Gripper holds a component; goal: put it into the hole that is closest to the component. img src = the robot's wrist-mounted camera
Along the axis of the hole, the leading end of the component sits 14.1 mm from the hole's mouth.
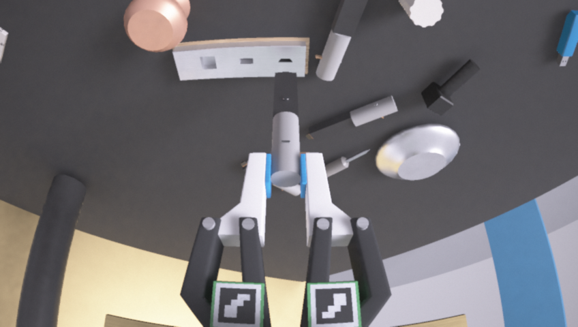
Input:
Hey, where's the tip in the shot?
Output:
(285, 72)
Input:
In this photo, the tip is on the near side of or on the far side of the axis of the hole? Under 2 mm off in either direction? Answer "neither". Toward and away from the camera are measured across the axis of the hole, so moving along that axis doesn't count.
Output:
neither
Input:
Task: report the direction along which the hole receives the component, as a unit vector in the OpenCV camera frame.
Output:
[0.00, -0.79, 0.61]
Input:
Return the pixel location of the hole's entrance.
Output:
(285, 60)
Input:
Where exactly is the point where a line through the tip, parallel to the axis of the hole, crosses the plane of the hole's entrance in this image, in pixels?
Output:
(285, 60)
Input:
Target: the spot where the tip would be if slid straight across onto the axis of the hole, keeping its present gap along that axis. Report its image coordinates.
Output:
(285, 72)
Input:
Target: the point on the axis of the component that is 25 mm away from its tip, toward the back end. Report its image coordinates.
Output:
(285, 97)
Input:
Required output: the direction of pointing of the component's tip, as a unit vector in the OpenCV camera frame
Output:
[0.00, -0.79, 0.61]
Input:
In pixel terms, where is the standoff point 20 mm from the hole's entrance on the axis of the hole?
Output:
(285, 77)
